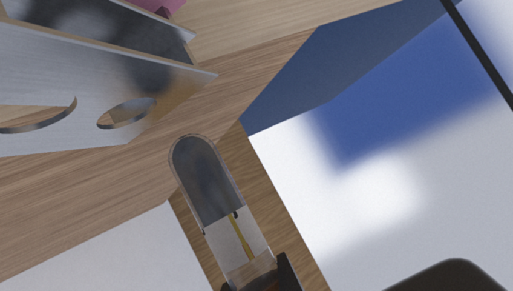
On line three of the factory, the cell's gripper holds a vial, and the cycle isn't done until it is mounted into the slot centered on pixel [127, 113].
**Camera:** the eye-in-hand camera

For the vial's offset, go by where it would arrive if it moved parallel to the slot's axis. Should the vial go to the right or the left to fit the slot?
It should go to the left.

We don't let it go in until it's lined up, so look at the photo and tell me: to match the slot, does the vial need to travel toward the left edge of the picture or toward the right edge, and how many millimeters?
Toward the left edge, 11.1 mm

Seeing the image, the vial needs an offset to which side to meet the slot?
The left

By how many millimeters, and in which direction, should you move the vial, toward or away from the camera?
16.9 mm toward the camera

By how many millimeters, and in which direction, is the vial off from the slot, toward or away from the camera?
16.9 mm away from the camera
